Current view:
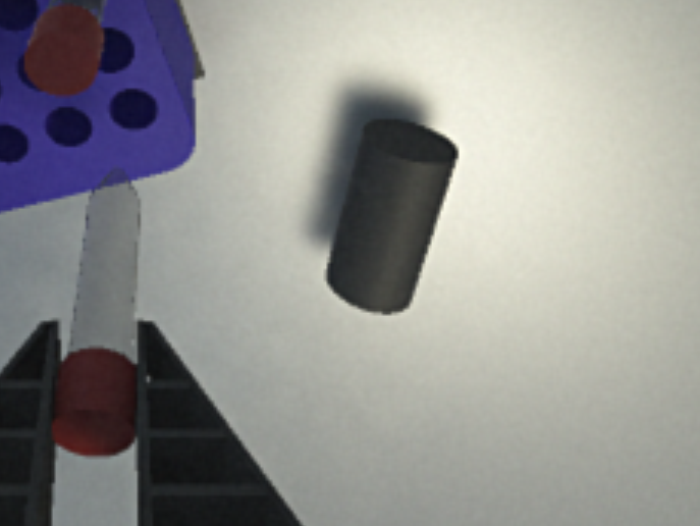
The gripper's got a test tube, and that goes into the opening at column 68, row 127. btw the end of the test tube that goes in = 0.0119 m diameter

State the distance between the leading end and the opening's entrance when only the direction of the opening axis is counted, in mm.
18.1 mm
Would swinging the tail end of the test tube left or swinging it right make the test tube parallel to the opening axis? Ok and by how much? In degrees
left, 1.2 deg
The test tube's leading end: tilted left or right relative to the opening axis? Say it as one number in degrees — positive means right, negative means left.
-1.2
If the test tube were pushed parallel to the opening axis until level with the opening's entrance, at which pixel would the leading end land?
(122, 128)
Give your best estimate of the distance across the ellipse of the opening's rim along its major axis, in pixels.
49 px
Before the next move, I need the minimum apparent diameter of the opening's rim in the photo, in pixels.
40 px
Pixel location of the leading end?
(117, 171)
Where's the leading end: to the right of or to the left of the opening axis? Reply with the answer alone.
right
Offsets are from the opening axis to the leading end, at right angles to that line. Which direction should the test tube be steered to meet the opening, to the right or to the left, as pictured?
It should be steered to the left.
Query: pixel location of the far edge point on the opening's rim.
(65, 146)
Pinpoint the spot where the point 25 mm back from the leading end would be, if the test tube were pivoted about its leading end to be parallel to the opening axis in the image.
(109, 244)
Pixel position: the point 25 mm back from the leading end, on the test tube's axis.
(110, 251)
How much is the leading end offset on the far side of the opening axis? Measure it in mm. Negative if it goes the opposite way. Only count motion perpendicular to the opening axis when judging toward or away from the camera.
-2.5
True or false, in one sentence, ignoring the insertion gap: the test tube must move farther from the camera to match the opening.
True, it must move farther from the camera.
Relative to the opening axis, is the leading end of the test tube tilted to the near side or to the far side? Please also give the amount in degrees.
near side, 3.9 deg
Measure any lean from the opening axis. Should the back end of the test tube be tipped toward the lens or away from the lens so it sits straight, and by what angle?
Toward the lens, 3.9°
